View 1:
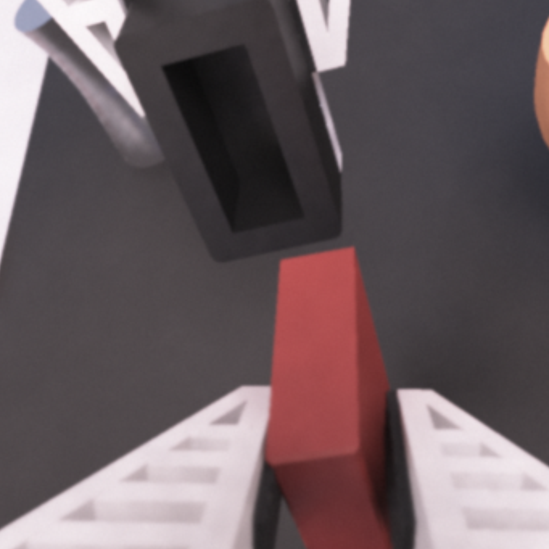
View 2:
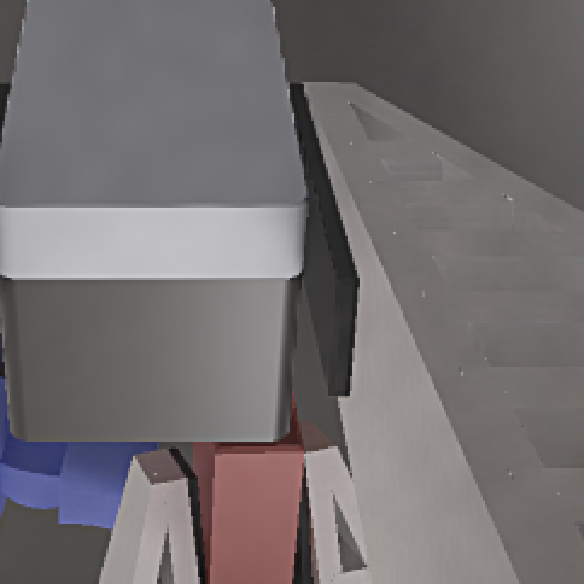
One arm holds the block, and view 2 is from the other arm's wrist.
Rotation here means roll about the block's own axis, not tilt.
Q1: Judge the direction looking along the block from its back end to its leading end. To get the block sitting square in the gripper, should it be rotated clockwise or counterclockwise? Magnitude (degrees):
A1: Clockwise, 13°
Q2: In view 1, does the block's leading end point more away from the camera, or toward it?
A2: Away
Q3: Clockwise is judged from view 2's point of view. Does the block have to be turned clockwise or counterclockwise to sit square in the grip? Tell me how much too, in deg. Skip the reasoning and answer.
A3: Counterclockwise, 13°
